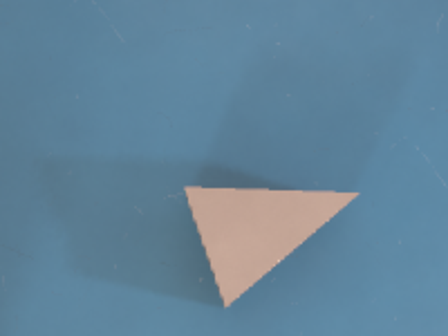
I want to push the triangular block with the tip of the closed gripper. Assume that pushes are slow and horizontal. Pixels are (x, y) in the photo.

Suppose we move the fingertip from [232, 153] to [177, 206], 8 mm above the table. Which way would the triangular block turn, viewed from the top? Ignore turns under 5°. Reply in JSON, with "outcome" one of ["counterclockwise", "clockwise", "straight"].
{"outcome": "counterclockwise"}
